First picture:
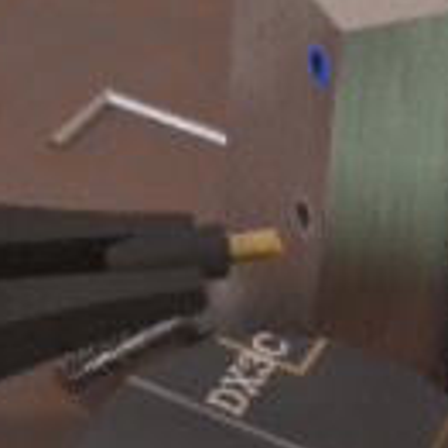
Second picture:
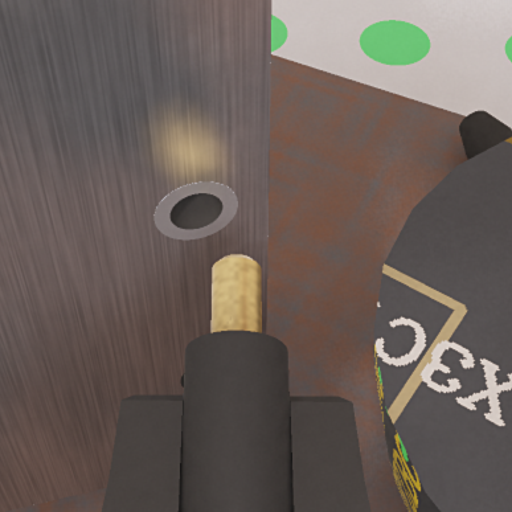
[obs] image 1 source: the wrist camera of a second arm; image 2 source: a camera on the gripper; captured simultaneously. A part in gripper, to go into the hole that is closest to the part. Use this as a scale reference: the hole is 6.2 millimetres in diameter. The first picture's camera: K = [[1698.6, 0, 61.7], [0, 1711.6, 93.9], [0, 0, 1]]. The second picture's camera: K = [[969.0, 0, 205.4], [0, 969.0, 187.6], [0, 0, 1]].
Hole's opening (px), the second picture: [196, 211]
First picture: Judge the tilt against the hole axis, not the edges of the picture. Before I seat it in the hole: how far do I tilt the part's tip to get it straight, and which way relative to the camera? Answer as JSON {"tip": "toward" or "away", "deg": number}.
{"tip": "away", "deg": 16}
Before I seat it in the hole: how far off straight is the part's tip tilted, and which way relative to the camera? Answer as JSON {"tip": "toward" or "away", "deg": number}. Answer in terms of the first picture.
{"tip": "toward", "deg": 16}
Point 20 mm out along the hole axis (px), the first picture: [211, 235]
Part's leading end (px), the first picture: [280, 242]
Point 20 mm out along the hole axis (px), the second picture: [240, 357]
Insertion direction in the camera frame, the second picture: [-0.23, -0.72, 0.65]
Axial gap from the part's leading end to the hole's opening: 6.3 mm
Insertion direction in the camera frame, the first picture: [0.95, -0.18, 0.24]
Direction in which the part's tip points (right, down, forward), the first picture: [0.99, -0.14, -0.04]
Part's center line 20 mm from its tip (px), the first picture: [180, 256]
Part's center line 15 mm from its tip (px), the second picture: [236, 388]
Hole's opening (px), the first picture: [303, 216]
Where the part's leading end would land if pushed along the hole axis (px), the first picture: [309, 236]
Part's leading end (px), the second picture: [236, 263]
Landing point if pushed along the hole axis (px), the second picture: [223, 221]
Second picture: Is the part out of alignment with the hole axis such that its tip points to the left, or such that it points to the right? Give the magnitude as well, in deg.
16° right
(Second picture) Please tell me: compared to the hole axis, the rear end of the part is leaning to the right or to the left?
Left
